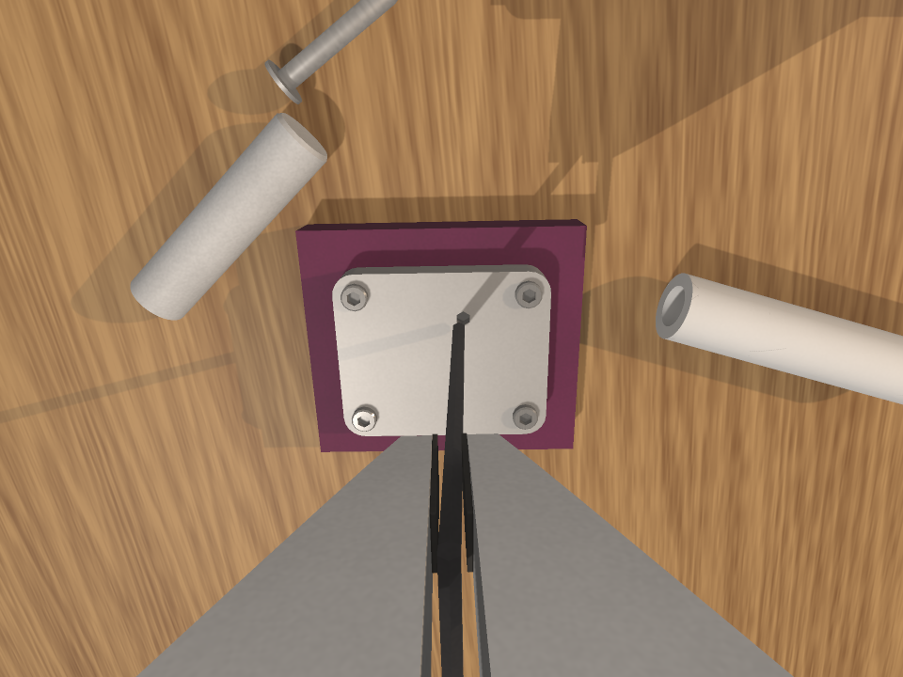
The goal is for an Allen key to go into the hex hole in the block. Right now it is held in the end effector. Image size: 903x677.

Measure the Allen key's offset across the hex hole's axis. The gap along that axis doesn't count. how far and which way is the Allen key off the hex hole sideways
1.1 mm left
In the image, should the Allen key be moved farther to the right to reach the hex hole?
Yes
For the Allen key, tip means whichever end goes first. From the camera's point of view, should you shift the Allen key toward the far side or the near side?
The near side
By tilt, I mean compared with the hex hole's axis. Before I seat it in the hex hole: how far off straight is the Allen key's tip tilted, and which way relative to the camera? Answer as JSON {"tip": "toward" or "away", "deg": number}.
{"tip": "toward", "deg": 3.2}
